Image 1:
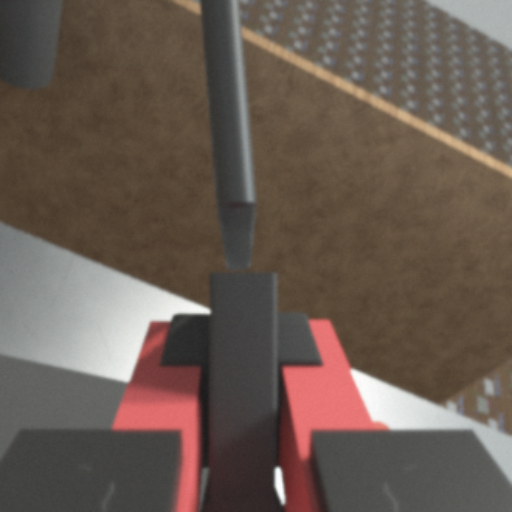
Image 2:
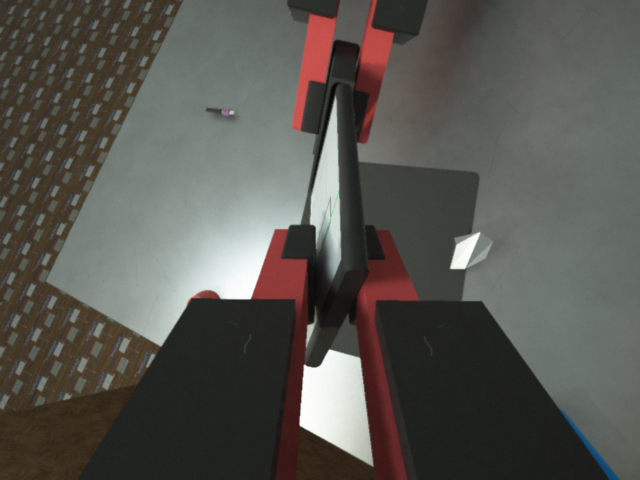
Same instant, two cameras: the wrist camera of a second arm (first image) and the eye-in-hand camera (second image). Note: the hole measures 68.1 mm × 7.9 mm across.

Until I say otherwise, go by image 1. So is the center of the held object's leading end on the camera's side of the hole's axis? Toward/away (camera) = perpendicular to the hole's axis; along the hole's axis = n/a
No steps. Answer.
yes
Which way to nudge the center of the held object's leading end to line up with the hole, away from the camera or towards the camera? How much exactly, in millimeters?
away, 6 mm
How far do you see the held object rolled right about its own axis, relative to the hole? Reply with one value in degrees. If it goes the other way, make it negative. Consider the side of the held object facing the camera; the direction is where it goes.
-1
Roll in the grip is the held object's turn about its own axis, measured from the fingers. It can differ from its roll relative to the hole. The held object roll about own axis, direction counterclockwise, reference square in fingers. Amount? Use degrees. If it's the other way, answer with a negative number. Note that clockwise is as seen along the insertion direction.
-12
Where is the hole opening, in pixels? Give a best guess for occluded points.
(239,296)
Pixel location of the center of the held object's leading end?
(238,246)
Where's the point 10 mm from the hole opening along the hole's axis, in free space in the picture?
(239,255)
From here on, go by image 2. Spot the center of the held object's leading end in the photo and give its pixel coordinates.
(329,147)
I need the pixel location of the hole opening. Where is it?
(327,145)
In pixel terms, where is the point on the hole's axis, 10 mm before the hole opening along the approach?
(326,156)
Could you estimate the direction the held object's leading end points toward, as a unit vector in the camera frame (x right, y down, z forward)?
[0.02, -0.75, 0.66]
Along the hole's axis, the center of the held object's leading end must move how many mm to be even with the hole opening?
11 mm
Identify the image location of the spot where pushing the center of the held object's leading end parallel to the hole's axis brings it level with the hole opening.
(330,135)
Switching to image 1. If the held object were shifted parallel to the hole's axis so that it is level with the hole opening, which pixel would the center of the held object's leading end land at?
(238,293)
